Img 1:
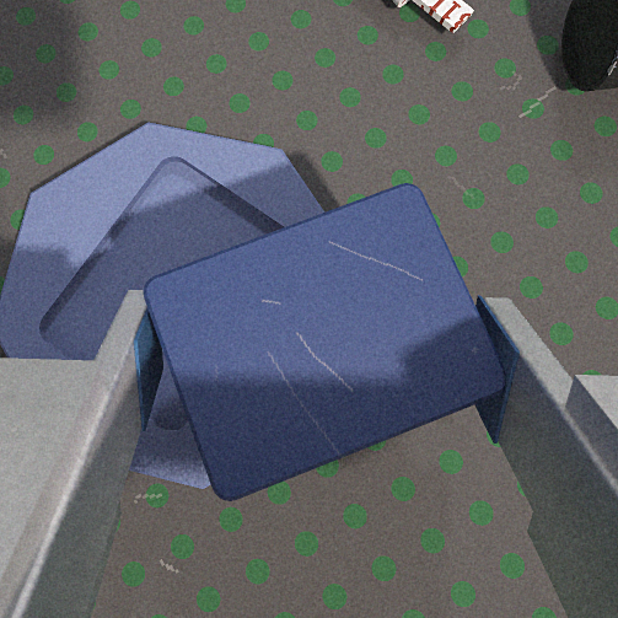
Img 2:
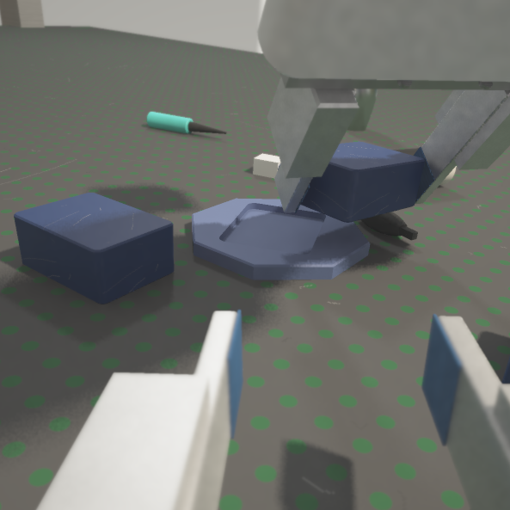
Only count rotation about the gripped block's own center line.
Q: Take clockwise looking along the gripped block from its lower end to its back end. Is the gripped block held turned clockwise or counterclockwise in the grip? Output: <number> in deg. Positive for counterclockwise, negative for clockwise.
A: -23
